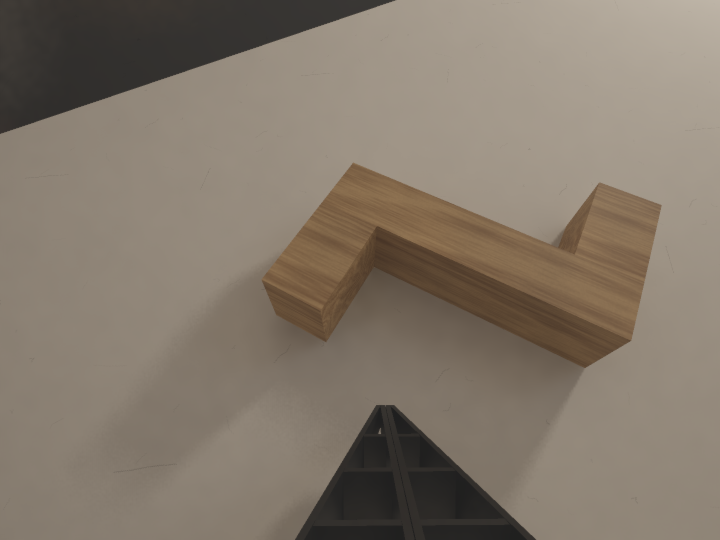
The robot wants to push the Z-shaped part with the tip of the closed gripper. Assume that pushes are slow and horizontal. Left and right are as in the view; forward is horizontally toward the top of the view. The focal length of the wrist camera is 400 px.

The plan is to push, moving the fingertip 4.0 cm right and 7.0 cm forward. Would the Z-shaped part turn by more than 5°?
No.
